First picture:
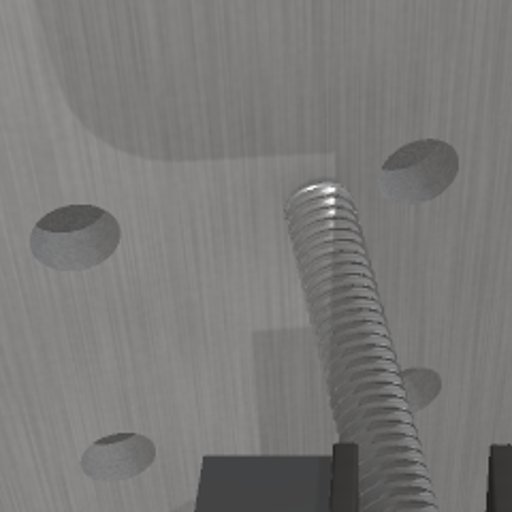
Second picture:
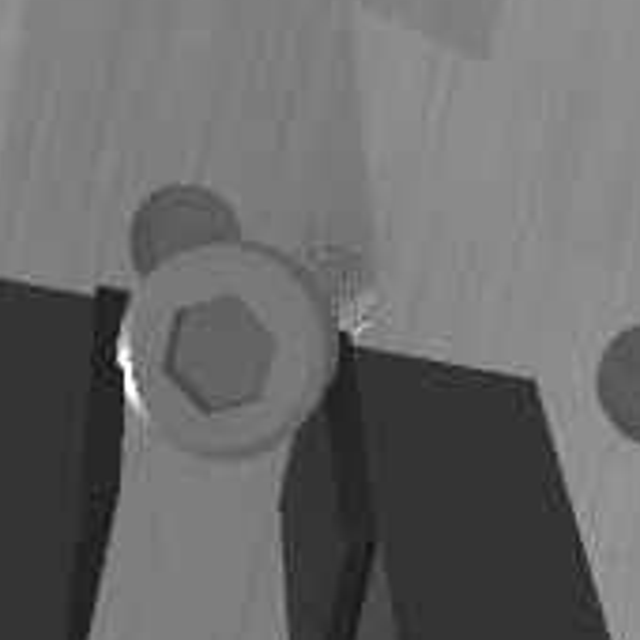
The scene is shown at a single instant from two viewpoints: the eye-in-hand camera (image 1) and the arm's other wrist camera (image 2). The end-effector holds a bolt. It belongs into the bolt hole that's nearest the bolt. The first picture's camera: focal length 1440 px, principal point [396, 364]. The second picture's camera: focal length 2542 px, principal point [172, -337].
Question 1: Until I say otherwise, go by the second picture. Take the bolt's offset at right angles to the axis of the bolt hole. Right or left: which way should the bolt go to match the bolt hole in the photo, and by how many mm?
Left, 9.0 mm
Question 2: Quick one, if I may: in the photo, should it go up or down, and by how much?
Up, 2.2 mm
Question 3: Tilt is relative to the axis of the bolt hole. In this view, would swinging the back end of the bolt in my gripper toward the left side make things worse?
No
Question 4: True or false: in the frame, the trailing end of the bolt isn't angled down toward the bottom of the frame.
True
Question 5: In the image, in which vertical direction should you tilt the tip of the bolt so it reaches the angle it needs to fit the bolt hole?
Up
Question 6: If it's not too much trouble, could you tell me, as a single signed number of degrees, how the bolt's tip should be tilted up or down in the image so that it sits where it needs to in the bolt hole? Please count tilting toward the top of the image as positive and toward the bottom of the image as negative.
+8°
